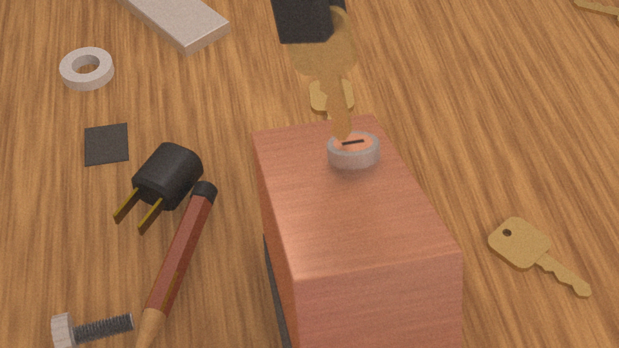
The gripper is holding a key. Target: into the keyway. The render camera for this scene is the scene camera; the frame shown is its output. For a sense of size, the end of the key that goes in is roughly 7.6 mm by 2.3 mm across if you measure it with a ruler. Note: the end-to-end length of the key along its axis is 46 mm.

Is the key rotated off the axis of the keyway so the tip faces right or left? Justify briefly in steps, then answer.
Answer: Tip at x=343, y=139
30 mm back along its center line: x=323, y=57
If it were straight, that would be at x=337, y=55
The difference has a component of 13.8 px left
At about 3.13 px/mm, that's 13.8 / 3.13 = 4.4 mm
Its back end leans asin(4.4 / 30) = 8° that way, so its tip points right
Final answer: Right

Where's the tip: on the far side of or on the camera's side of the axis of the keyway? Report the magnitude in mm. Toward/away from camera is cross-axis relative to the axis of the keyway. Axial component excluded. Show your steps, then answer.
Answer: Tip at x=343, y=139, keyway at x=352, y=142
Gap along the axis ≈ 1.7 mm
Pushed straight in, it lands at x=343, y=143
Its miss has a component of 0.7 px towards the camera
Scale that way ≈ 1.31 px/mm
Offset = 0.7 / 1.31 = 0.5 mm
Final answer: Camera's side, 0.5 mm

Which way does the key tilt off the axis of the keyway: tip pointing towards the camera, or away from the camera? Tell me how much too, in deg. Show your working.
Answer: Tip at x=343, y=139
30 mm back along its center line: x=323, y=57
If it were straight, that would be at x=337, y=55
The difference has a component of 0.6 px towards the camera
At about 1.09 px/mm, that's 0.6 / 1.09 = 0.6 mm
Its back end leans asin(0.6 / 30) = 1° that way, so its tip points away from the camera
Final answer: Away, 1 degree

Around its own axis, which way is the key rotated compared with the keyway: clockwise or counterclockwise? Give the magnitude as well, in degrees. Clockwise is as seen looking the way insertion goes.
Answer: Clockwise, 34 degrees

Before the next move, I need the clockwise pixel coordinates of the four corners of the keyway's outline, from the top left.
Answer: x=340, y=142, x=363, y=138, x=365, y=142, x=342, y=145

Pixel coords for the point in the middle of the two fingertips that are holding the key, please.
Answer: x=314, y=31

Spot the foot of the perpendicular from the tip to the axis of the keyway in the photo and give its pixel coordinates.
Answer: x=352, y=137
